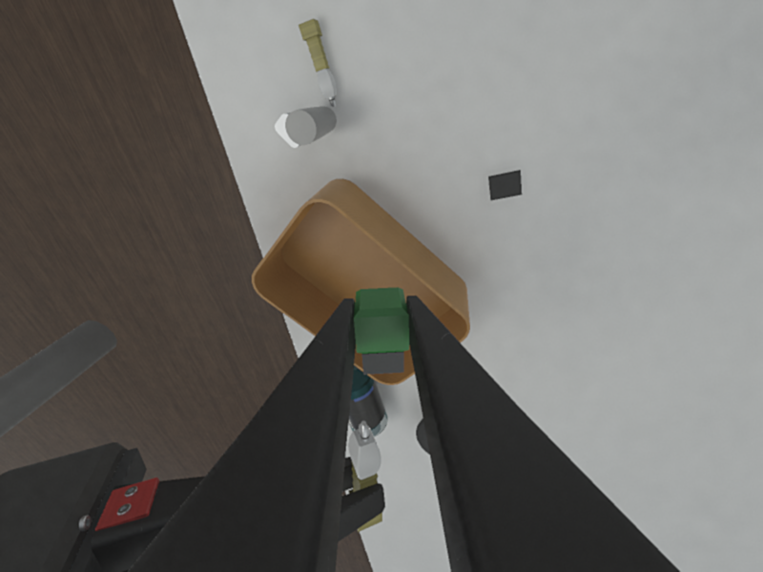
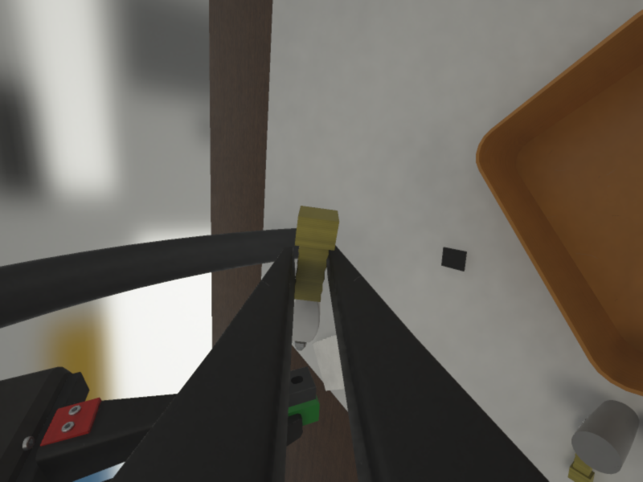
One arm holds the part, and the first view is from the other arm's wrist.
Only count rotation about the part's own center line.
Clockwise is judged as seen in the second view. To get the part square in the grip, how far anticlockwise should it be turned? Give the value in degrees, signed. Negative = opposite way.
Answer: 3.5
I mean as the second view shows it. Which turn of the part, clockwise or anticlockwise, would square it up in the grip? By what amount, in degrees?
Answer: 3.5° anticlockwise
